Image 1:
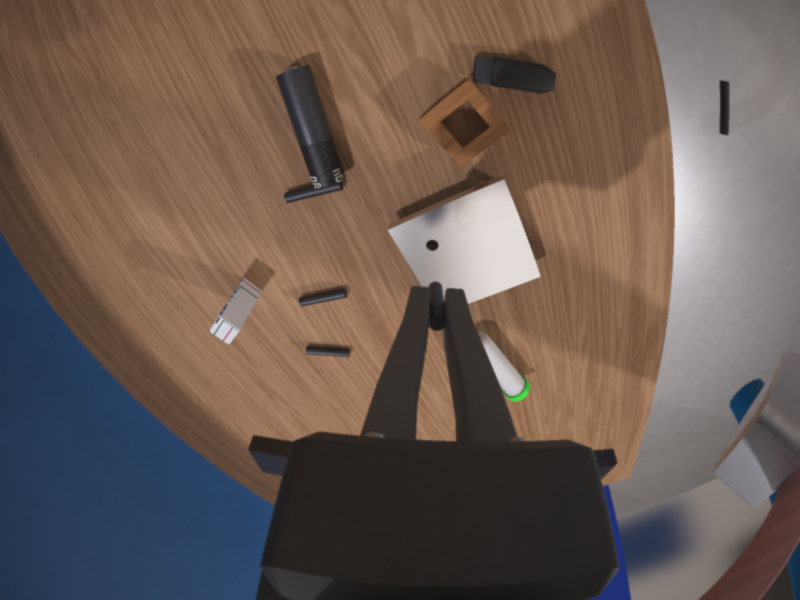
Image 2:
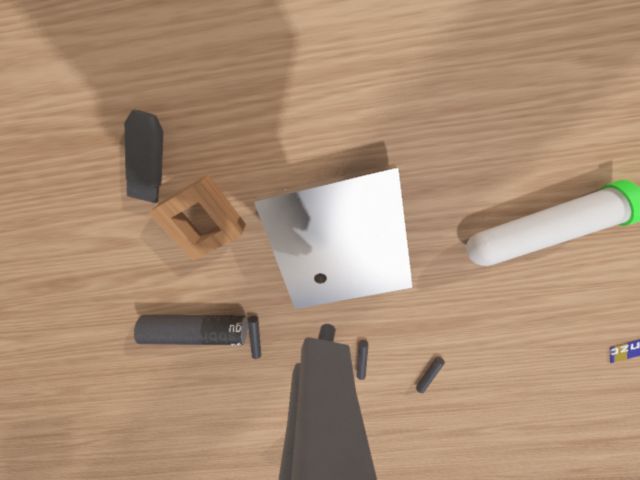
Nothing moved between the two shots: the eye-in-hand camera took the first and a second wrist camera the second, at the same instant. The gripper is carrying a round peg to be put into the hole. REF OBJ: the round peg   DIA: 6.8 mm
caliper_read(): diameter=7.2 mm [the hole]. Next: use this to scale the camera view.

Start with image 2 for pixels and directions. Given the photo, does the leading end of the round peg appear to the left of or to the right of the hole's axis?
Right
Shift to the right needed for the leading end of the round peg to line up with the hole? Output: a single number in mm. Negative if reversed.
-3
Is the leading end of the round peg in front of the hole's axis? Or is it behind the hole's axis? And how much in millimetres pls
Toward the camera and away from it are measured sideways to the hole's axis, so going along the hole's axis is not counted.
0 mm
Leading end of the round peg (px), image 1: (435, 287)
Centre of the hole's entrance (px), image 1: (432, 245)
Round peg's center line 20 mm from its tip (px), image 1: (436, 306)
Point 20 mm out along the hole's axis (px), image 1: (432, 264)
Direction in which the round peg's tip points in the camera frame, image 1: [0.07, -0.44, 0.90]
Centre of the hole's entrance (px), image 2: (320, 278)
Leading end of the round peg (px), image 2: (328, 329)
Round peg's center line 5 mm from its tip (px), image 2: (326, 337)
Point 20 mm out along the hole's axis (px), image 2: (320, 304)
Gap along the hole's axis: 37 mm
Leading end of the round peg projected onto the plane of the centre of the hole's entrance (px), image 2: (326, 277)
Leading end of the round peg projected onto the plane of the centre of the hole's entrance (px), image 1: (434, 250)
